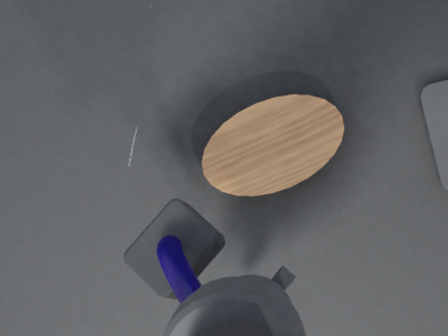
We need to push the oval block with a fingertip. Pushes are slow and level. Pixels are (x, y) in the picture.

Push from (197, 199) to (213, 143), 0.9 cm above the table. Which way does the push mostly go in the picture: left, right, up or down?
up

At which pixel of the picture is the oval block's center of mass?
(272, 145)

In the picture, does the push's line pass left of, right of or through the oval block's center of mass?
Left of it

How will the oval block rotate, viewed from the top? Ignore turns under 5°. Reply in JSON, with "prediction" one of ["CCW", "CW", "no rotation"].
{"prediction": "CW"}
